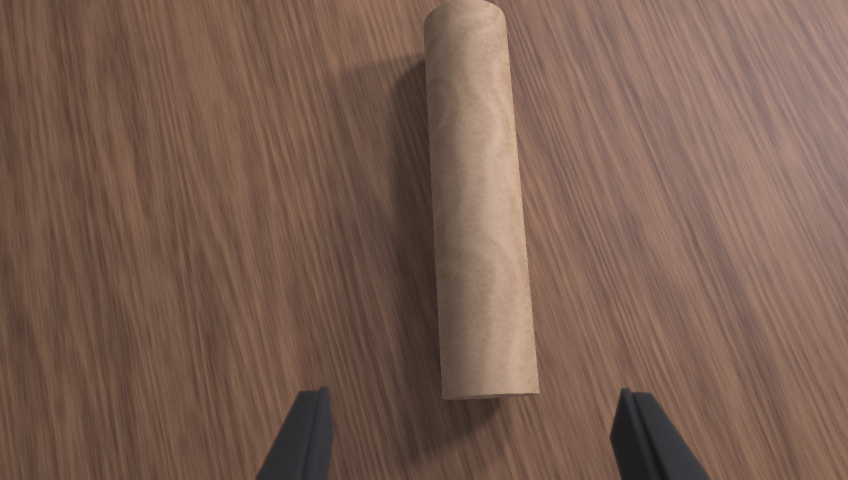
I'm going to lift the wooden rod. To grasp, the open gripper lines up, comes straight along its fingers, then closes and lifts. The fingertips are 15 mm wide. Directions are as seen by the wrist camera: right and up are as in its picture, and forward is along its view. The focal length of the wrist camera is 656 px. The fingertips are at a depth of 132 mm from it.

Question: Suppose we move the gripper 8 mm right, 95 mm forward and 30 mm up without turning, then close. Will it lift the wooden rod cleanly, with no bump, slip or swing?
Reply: No.

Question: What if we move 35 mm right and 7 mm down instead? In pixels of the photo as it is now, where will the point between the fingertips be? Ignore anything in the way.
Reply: (646, 444)

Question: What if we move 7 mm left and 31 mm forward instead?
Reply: (433, 379)

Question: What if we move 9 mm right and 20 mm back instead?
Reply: (534, 442)

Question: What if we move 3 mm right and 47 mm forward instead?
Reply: (472, 366)

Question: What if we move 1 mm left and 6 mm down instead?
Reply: (467, 442)

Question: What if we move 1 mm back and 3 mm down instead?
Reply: (473, 428)

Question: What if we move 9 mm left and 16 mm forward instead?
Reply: (426, 393)

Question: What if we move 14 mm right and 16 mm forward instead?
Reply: (530, 393)
